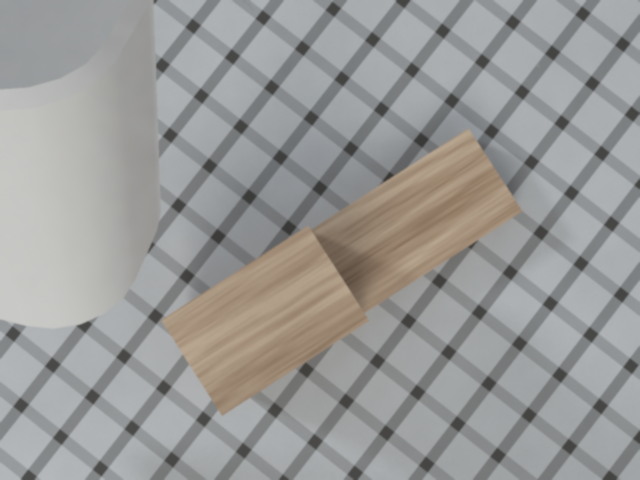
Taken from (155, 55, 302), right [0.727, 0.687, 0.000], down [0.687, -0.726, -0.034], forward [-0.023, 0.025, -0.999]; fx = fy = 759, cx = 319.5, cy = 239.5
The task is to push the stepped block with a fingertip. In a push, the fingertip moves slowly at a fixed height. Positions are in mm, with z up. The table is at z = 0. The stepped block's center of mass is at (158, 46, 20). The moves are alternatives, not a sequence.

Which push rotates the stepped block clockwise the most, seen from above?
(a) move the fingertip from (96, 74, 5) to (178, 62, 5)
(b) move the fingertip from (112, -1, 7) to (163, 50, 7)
(a)
